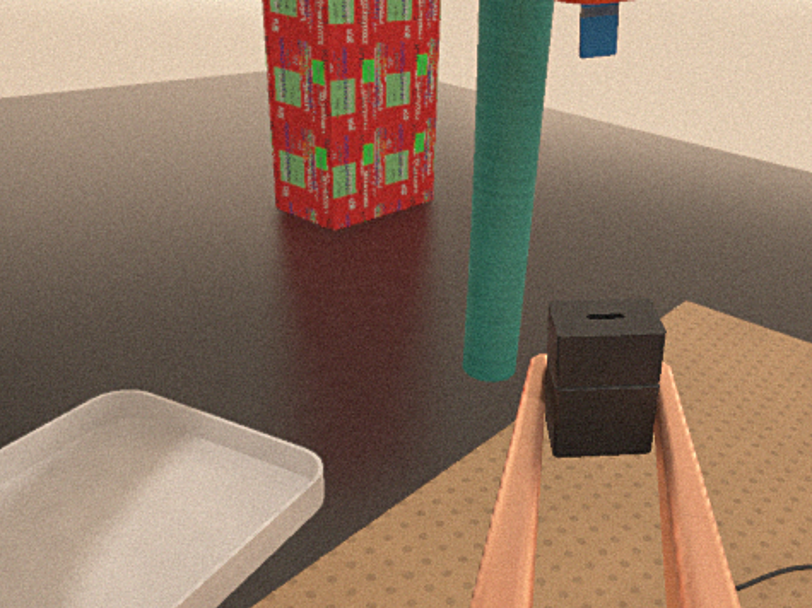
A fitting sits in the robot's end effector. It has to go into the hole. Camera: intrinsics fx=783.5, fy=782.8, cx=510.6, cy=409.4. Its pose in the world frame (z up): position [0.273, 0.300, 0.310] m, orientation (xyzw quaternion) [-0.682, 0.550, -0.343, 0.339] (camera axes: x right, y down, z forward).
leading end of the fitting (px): [597, 56]
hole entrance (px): [605, 316]
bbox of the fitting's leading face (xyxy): [578, 53, 616, 58]
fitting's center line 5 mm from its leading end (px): [599, 16]
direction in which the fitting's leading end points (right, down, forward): [0.02, 0.76, 0.65]
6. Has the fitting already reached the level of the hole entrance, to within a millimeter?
no
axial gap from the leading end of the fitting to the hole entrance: 38.3 mm
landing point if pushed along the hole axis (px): [583, 306]
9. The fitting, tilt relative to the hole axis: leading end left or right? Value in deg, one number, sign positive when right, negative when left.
1
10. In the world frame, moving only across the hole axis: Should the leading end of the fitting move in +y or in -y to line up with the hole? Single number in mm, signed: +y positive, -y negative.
-3.9
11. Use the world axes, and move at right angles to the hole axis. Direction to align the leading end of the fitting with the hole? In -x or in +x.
-x
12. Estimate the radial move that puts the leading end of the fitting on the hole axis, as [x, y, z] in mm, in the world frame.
[-3.0, -3.9, 0.3]
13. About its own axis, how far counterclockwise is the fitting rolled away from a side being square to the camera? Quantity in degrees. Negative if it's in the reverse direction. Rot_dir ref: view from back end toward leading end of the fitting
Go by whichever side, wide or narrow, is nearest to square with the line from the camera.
20
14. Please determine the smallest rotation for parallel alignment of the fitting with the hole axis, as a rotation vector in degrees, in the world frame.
[0, 7, -1]
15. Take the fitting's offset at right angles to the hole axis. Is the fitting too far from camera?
Yes
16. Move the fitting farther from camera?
No
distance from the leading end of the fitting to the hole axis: 4.9 mm
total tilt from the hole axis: 7 deg
